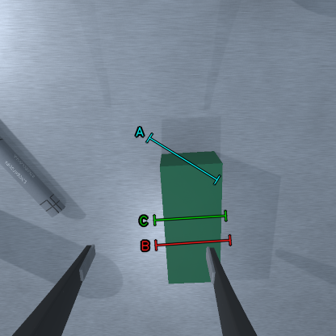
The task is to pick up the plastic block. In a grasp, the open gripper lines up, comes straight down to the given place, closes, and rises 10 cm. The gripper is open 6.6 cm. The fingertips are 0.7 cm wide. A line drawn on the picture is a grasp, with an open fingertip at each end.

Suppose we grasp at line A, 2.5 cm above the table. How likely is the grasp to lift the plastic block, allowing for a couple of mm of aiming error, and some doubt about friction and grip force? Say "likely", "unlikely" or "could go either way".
unlikely
